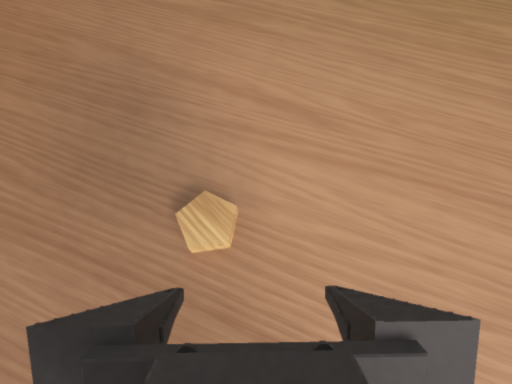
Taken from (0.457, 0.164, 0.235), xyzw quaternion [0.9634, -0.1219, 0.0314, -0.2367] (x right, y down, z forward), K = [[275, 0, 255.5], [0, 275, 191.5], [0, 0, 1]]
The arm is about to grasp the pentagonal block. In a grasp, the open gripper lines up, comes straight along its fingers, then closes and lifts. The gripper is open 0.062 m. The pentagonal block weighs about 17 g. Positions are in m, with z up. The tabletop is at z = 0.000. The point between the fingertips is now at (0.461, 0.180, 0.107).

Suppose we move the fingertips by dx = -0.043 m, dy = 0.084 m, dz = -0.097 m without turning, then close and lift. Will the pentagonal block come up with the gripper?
No.

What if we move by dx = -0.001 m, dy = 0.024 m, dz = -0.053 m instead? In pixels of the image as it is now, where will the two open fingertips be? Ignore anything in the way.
(196, 268) and (292, 266)

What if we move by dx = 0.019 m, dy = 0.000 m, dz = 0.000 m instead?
(227, 283) and (365, 281)

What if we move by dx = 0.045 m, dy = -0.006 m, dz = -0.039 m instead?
(278, 292) and (385, 290)

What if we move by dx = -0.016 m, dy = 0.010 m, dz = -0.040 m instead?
(170, 293) and (277, 291)
